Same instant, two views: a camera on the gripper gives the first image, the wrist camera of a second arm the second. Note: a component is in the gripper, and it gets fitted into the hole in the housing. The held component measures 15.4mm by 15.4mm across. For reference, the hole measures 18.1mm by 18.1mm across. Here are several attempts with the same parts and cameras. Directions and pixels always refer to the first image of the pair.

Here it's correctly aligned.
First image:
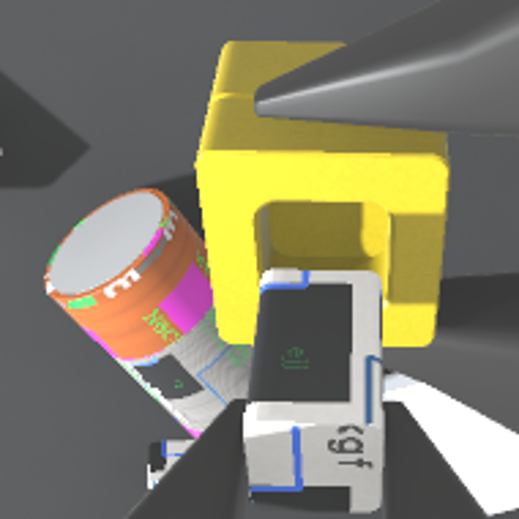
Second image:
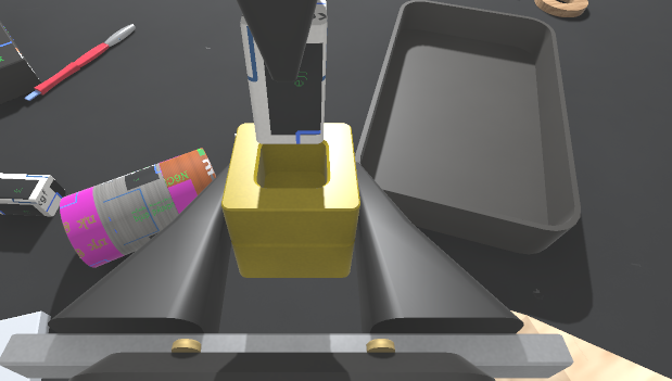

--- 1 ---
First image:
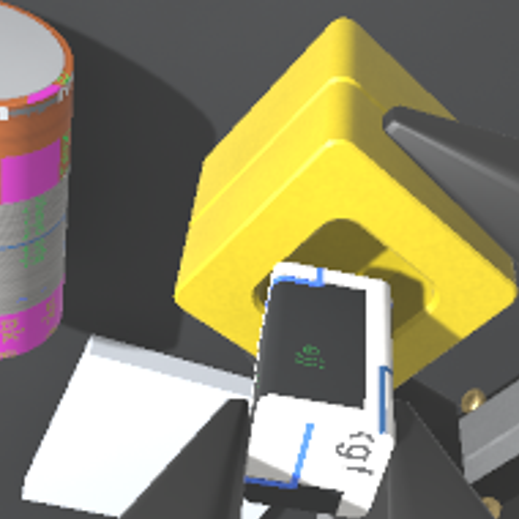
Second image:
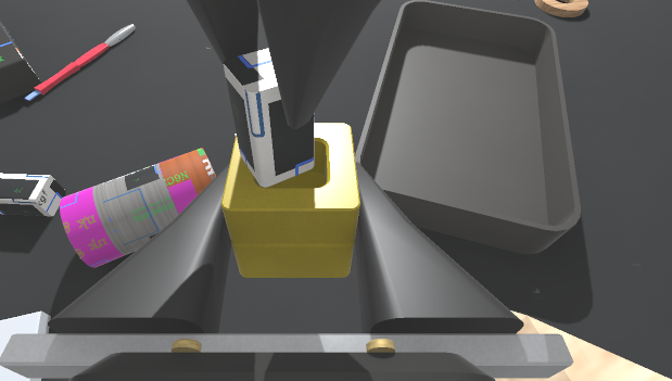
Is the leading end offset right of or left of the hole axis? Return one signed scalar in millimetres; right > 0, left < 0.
-3

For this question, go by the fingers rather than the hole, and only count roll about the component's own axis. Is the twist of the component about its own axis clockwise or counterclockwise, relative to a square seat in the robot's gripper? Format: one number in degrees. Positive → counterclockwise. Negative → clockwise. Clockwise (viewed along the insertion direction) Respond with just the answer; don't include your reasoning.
-12.5

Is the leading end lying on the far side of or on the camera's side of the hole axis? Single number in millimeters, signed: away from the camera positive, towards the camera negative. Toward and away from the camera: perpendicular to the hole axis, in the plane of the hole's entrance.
3

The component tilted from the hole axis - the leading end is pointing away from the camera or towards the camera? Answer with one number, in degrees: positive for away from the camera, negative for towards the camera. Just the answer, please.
0.0

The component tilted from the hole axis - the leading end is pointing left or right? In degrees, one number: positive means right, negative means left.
0.0
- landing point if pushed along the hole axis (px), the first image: [323, 315]
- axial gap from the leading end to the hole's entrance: 0 mm

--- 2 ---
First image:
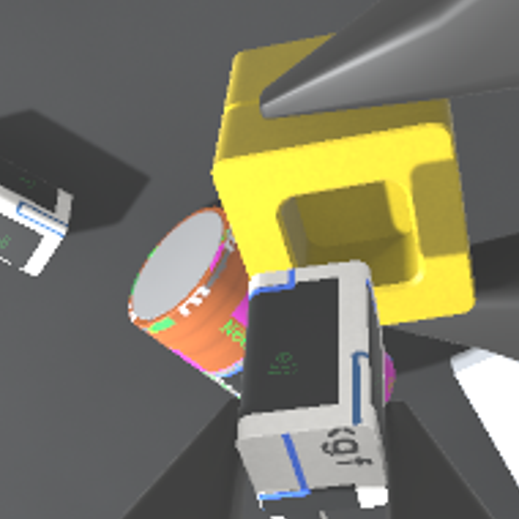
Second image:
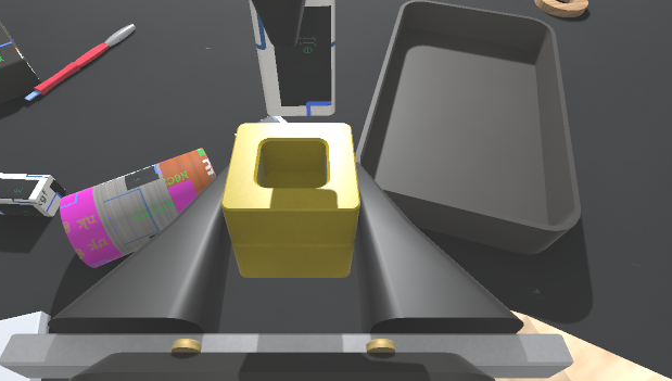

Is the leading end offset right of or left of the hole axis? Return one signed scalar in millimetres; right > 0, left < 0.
-4

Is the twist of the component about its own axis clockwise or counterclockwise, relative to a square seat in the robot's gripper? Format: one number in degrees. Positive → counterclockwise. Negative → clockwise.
9.5

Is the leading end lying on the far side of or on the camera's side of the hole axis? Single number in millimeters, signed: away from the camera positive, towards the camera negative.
-2

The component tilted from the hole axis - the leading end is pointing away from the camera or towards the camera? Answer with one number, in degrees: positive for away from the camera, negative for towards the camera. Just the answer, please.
-2.5

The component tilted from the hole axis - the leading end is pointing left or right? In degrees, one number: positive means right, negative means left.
-1.2
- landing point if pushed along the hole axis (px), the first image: [322, 232]
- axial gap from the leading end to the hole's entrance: 17 mm

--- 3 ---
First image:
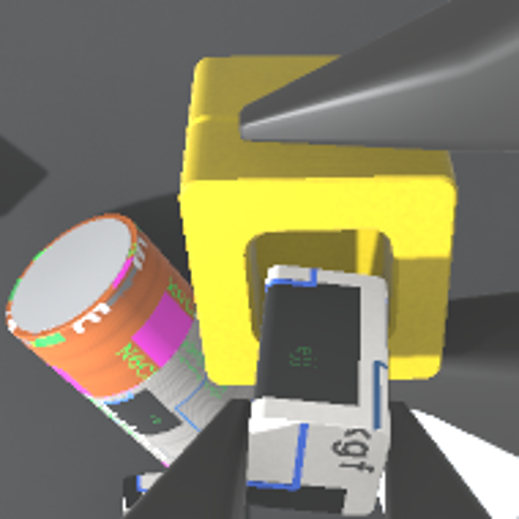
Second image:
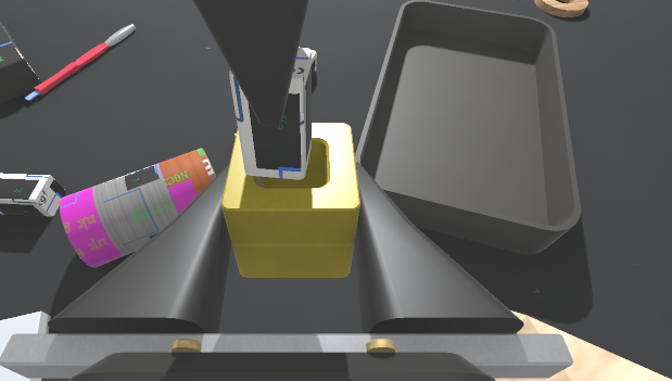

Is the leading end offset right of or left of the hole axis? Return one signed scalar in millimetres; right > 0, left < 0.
0

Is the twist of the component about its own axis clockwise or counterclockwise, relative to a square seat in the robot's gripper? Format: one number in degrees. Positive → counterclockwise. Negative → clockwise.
-7.2

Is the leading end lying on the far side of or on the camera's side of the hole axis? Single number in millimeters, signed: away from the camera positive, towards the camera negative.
3

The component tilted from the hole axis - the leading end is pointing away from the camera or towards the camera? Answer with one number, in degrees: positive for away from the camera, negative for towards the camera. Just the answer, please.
0.0

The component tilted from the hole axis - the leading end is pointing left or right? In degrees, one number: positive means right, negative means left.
3.8
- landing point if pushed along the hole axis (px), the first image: [322, 313]
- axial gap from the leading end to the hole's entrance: 1 mm

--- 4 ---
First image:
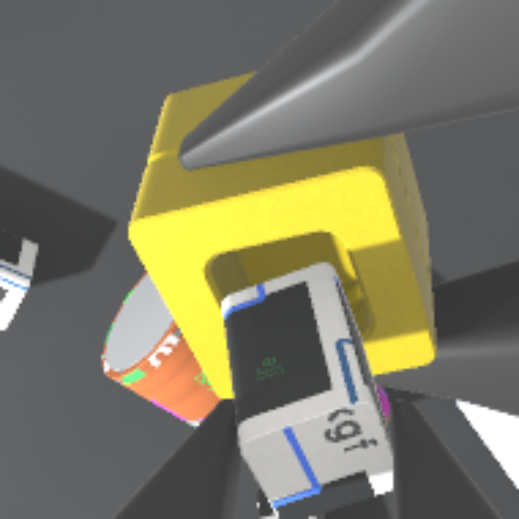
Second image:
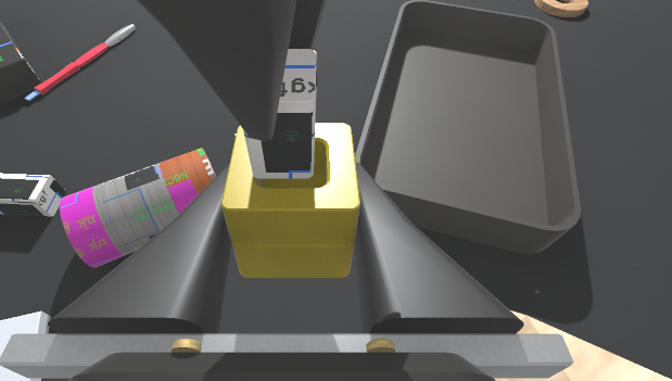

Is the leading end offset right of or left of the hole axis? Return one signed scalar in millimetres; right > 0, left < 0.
0

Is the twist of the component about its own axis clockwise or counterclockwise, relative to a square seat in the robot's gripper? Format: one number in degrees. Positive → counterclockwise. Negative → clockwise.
17.2

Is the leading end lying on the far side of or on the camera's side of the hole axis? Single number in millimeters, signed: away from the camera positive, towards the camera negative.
2

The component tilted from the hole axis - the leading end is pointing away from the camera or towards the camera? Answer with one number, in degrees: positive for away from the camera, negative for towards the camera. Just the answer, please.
4.8

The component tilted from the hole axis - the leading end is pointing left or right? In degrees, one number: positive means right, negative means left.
-10.0
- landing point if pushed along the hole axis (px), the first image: [294, 313]
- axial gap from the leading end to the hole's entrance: 2 mm
